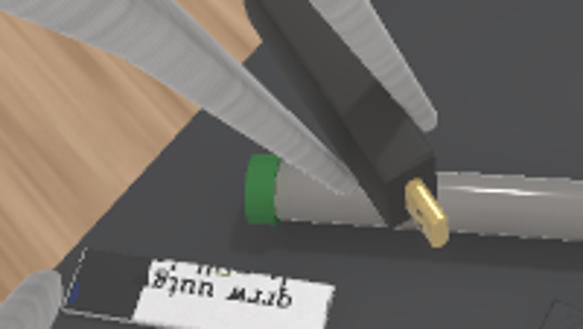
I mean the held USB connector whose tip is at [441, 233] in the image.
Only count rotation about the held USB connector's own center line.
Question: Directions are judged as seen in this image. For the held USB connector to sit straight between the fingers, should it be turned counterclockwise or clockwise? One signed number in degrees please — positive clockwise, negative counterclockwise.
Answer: -17
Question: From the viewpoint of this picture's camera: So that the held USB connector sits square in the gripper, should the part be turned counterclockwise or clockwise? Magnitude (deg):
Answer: Counterclockwise, 17°
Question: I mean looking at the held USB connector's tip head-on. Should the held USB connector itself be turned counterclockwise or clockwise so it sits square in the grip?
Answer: Counterclockwise
